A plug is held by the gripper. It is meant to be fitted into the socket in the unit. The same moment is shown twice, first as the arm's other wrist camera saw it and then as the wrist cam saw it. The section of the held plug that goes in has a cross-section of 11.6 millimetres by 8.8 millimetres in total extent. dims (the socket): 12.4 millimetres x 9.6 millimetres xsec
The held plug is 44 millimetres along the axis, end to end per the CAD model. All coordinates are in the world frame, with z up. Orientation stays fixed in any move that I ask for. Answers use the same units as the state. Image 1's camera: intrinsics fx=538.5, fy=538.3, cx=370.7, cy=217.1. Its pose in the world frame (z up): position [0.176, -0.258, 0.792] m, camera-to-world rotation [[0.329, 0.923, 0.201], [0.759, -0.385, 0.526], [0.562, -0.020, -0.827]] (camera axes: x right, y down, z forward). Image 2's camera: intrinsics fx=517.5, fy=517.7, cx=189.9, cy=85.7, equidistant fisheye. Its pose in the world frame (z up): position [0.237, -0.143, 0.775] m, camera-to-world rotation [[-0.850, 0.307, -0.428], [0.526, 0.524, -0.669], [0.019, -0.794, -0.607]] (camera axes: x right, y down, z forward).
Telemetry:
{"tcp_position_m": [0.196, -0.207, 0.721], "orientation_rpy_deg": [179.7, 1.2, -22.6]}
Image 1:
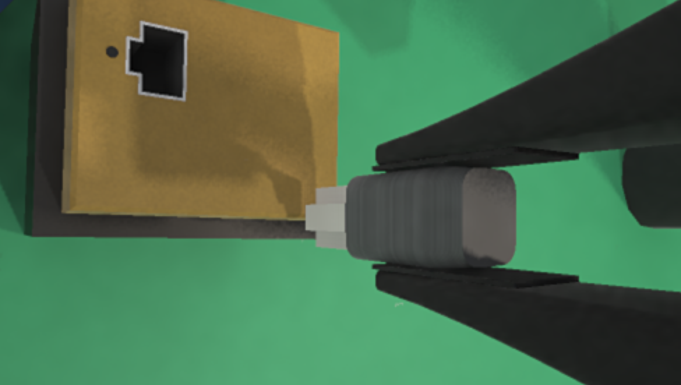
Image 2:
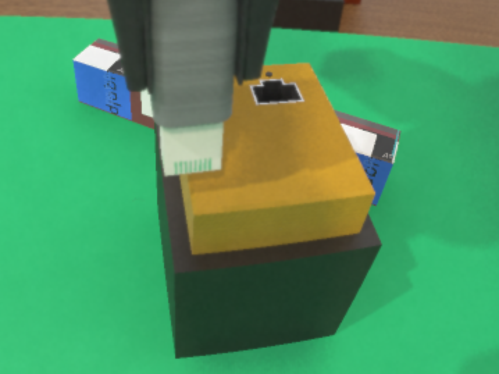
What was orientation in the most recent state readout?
[179.7, 1.2, -22.6]

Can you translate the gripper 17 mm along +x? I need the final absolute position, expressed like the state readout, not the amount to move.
[0.213, -0.207, 0.721]

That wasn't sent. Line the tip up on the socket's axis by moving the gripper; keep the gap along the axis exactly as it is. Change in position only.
[-0.038, -0.017, 0.000]
